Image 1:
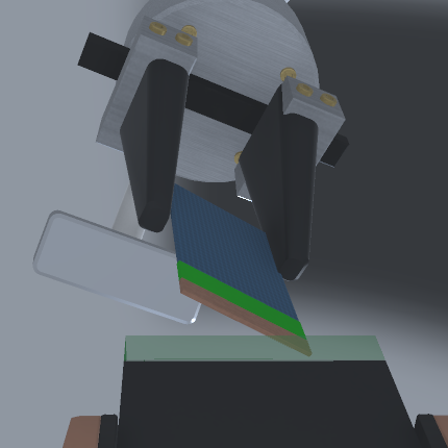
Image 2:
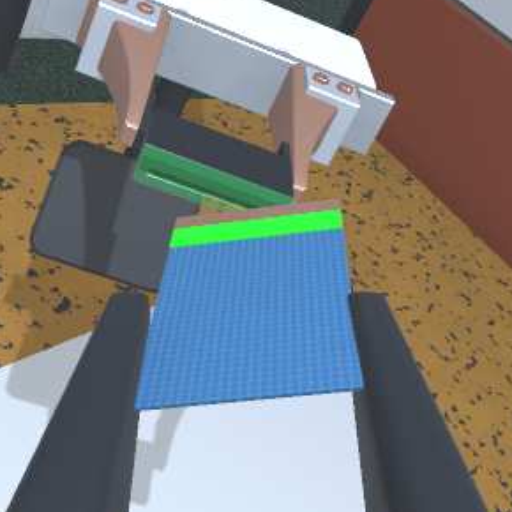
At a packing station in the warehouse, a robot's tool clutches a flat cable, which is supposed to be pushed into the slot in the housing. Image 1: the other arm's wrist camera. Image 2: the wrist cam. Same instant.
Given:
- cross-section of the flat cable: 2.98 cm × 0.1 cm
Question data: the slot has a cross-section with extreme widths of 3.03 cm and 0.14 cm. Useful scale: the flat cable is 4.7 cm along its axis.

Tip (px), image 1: (248, 324)
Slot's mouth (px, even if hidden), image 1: (249, 353)
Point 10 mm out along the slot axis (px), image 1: (242, 311)
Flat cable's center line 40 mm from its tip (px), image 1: (220, 221)
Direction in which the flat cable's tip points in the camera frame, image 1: [0.06, 0.44, -0.90]
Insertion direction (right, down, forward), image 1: [0.00, 0.46, -0.89]
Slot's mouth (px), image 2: (214, 195)
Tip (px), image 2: (257, 210)
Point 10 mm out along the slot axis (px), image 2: (212, 220)
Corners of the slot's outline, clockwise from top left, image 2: (150, 169), (279, 215), (276, 220), (148, 174)
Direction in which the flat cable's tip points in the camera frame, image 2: [0.04, -0.42, 0.91]
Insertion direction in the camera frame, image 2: [0.00, -0.46, 0.89]
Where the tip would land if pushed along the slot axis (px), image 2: (255, 145)
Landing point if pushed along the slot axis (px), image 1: (265, 428)
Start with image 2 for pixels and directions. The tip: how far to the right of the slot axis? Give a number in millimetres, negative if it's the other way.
8.5
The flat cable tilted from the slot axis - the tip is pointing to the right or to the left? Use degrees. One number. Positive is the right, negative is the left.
3
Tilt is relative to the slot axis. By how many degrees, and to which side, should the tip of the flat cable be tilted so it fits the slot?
3° to the left
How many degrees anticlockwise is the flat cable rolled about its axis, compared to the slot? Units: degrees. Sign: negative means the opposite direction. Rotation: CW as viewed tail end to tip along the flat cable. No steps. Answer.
32
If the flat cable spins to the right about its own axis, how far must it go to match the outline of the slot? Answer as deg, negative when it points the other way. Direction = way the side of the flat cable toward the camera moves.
32
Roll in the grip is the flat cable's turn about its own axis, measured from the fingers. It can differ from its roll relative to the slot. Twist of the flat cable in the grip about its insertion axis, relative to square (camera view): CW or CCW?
CCW
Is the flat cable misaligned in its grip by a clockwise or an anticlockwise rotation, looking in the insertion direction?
Anticlockwise
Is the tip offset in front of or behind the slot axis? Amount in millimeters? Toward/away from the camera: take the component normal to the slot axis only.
In front, 12.7 mm
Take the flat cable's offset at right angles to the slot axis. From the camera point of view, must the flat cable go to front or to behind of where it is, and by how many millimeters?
To behind, 12.7 mm
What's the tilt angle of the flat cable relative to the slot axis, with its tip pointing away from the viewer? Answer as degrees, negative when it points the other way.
2
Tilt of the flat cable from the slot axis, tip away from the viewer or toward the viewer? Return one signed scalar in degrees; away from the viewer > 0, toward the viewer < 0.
2
